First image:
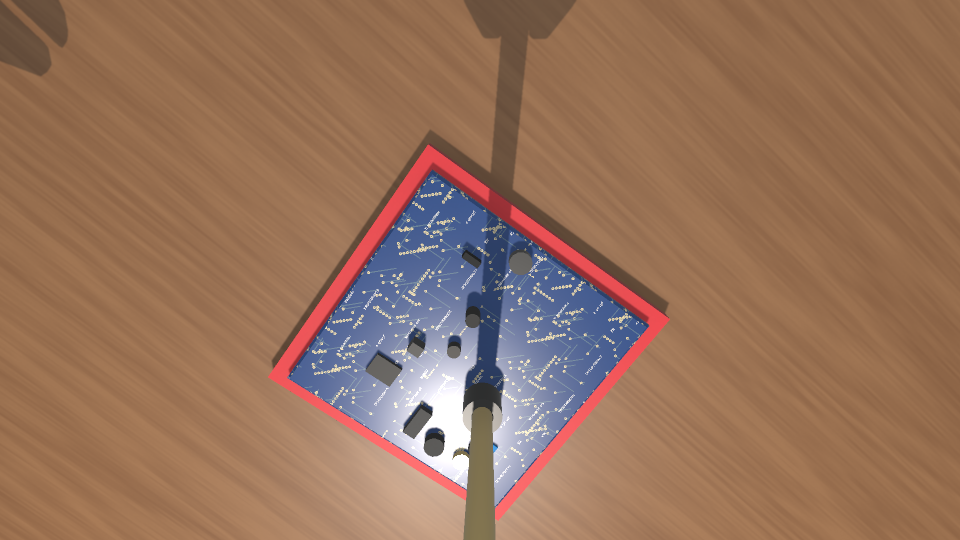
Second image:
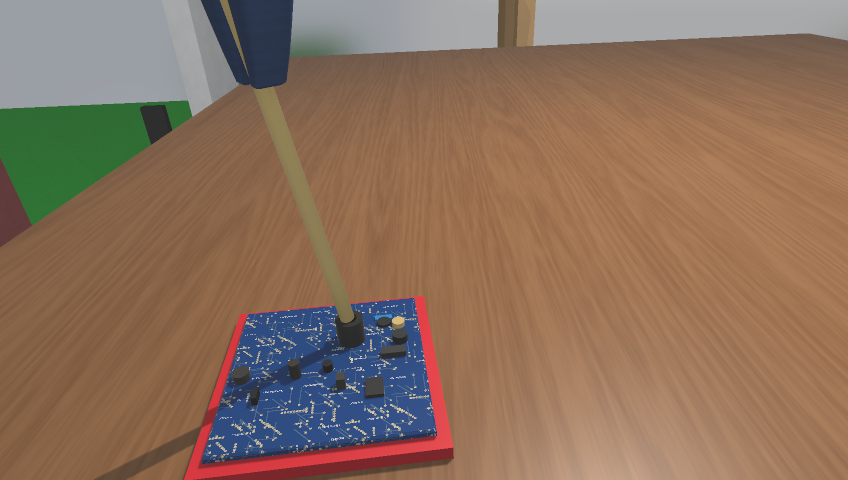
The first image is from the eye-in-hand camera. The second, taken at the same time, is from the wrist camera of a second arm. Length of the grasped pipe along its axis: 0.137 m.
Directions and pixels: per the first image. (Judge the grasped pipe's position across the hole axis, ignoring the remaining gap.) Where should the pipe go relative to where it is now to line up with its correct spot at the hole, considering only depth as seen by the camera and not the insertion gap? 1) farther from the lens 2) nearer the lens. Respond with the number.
1

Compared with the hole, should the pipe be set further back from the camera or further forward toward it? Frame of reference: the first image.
Further back

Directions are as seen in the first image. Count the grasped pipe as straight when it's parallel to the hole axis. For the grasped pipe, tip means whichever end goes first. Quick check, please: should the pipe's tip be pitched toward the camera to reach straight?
Yes

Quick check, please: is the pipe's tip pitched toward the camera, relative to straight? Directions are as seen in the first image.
No
